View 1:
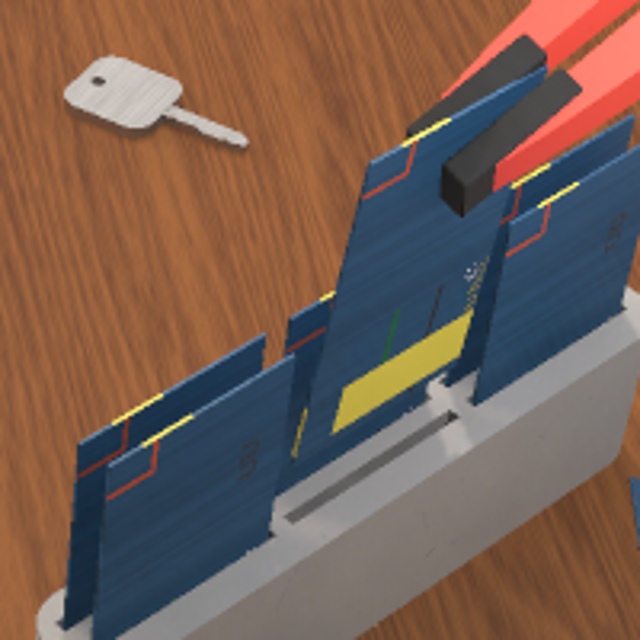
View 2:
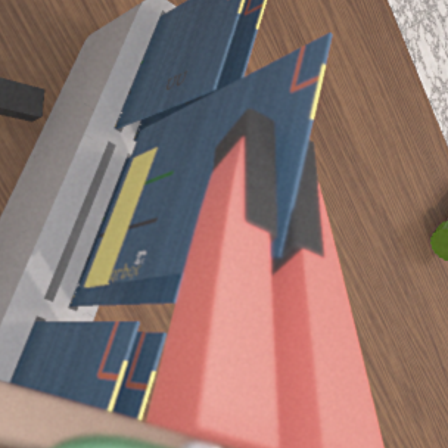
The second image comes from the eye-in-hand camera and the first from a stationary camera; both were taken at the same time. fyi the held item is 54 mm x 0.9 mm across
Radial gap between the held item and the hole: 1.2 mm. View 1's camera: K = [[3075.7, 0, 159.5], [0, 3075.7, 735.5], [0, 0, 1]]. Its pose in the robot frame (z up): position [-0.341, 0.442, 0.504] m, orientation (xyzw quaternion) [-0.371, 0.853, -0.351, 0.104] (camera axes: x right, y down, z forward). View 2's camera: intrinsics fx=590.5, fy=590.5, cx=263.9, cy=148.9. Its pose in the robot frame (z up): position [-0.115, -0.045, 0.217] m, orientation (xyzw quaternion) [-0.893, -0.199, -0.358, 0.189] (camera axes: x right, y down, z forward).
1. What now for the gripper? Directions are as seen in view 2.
Tilt the held item's back end 3.0° down in the image and 4.2° away from the camera, pivoting on its tip. Move the held item 1.6 mm down in the image and 1.8 mm towards the camera. Then guide it straight in.
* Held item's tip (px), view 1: (374, 415)
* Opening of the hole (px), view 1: (373, 465)
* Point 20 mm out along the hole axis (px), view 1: (385, 398)
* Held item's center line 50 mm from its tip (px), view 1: (422, 246)
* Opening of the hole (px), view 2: (82, 216)
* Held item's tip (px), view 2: (113, 203)
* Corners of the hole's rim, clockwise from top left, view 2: (108, 140), (116, 145), (53, 302), (43, 298)
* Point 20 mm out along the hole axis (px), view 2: (116, 208)
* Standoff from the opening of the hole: 16.2 mm
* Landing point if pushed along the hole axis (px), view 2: (86, 210)
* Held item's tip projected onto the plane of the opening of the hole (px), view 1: (364, 469)
